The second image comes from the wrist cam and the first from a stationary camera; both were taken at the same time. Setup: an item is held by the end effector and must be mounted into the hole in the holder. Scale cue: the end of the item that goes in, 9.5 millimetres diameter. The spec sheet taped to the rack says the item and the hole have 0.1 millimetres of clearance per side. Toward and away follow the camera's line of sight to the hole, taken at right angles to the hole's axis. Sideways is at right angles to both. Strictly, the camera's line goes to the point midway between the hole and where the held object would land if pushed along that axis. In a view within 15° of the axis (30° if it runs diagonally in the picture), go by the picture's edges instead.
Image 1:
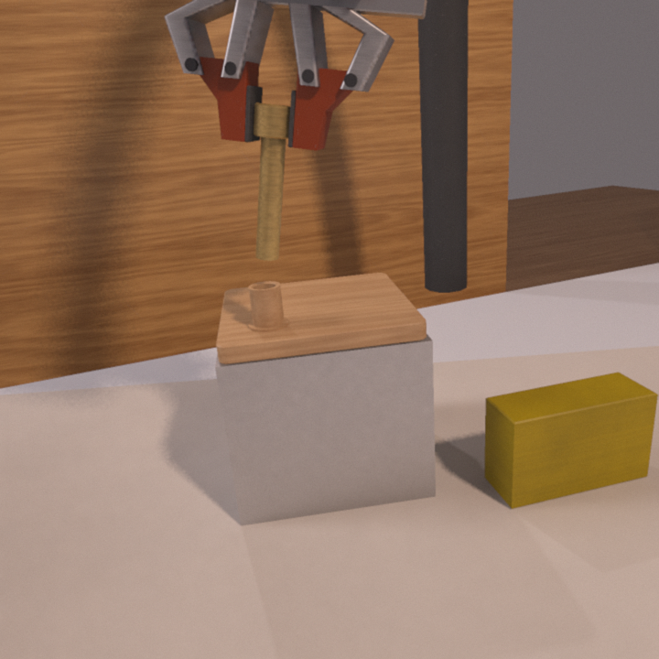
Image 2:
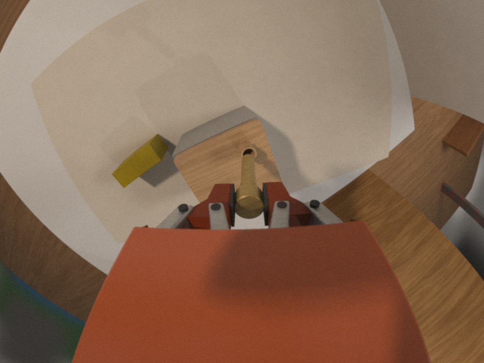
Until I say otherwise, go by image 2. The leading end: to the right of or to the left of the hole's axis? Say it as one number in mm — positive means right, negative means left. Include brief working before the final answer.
Leading end at [247, 159], hole at [248, 154]
Gap along the axis ≈ 12.3 mm
Pushed straight in, it lands at [245, 154]
Its miss has a component of 3.1 px left
Scale that way ≈ 1.22 px/mm
Offset = 3.1 / 1.22 = 2.5 mm
Answer: -2.5
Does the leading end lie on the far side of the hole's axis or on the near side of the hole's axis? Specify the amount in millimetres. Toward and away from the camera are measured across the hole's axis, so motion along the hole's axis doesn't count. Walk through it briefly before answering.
Image 2: leading end at [247, 159], hole at [248, 154]
Image 1: leading end at [267, 257], hole at [264, 285]
Let g be the gap along the axis, d the offset away from image 2's camera, and s the offset to the right in image 2
s ≈ -2.6 mm
In image 2 it looks 3.2 mm out along the axis: 0.41 g + 0.91 d + 0.02 s = 3.2
In image 1 it looks 11.4 mm out along the axis: 0.96 g + 0.27 d - 0.01 s = 11.4
Solving: g = 12.4 mm, d = -2.0 mm
Answer: 2.0 mm to the near side
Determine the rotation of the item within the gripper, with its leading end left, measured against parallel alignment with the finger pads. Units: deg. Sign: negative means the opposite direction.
0
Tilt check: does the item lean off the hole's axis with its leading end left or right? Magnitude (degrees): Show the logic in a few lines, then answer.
Leading end at [247, 159]
50 mm back along its center line: [248, 198]
If it were straight, that would be at [264, 196]
The difference has a component of 15.1 px left
At about 1.86 px/mm, that's 15.1 / 1.86 = 8.1 mm
Its back end leans asin(8.1 / 50) = 9° that way, so its leading end points right
Answer: 9° right
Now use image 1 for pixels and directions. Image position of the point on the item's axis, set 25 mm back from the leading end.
[270, 195]
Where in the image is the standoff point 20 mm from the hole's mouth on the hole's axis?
[258, 238]
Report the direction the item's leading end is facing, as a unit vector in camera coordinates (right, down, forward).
[-0.09, 0.92, 0.37]
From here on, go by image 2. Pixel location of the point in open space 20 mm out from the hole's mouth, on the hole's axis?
[254, 164]
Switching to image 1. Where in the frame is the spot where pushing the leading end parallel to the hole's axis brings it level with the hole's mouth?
[270, 286]
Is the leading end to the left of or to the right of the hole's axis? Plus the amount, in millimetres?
2.6 mm right
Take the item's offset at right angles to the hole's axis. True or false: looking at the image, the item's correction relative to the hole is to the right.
False
